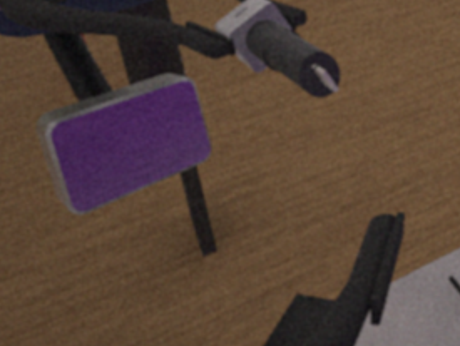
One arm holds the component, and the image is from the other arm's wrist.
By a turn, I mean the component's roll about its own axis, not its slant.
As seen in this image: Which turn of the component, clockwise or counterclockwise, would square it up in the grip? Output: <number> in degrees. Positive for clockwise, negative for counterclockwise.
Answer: 24
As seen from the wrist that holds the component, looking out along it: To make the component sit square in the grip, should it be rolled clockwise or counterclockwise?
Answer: counterclockwise
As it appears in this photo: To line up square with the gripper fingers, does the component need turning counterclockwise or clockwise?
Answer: clockwise
